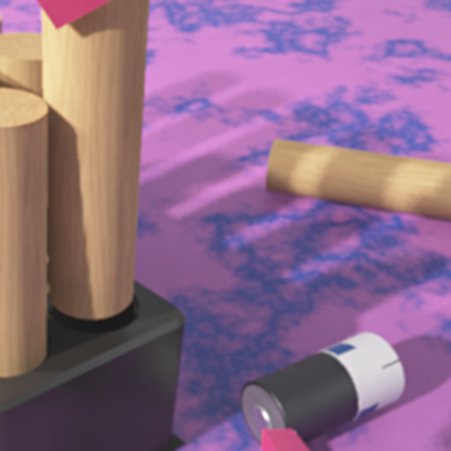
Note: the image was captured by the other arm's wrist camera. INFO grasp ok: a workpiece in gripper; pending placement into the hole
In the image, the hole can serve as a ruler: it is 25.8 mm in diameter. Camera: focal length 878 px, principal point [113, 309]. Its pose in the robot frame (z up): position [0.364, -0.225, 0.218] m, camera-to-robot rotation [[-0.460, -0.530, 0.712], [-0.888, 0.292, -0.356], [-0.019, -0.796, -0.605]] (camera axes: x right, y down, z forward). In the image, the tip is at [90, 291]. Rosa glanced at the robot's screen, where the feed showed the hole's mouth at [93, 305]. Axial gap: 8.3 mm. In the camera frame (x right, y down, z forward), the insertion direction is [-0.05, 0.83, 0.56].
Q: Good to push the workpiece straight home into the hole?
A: Not yet. Tilt the workpiece's back end 5.6 degrees away from the viewer, pivoting on its tip. Shift the workpiece 1.1 mm to the right and 4.8 mm away from the viewer. Then slide it straight in.
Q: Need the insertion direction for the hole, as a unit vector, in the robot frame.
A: [-0.02, 0.09, -1.00]
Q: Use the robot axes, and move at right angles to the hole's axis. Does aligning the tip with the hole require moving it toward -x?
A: No
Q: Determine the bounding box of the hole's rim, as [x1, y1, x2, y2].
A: [51, 283, 135, 330]
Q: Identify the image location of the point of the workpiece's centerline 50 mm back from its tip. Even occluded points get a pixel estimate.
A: [93, 142]
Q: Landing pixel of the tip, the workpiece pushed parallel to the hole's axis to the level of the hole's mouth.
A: [89, 314]
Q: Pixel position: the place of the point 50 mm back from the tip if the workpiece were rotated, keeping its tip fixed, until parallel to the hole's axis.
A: [96, 134]
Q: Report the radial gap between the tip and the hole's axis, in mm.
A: 4.9 mm
